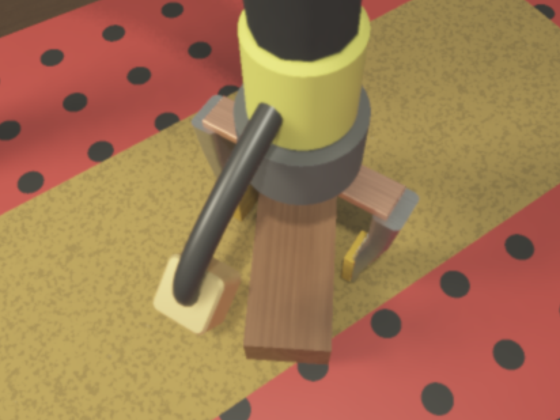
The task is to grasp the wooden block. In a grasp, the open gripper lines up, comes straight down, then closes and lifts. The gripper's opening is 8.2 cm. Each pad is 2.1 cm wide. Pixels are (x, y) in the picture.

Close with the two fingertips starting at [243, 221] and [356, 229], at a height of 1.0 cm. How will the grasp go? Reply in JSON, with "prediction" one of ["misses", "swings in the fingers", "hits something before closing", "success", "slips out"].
{"prediction": "success"}
